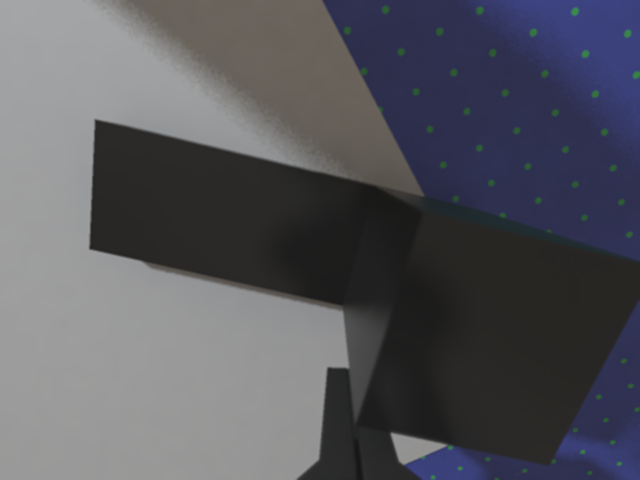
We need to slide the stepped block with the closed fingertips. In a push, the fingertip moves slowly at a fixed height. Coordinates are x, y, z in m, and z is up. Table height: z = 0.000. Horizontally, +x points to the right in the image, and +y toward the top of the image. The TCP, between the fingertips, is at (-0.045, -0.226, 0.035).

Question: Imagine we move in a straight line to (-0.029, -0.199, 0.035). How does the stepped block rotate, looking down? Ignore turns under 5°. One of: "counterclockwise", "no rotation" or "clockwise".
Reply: counterclockwise
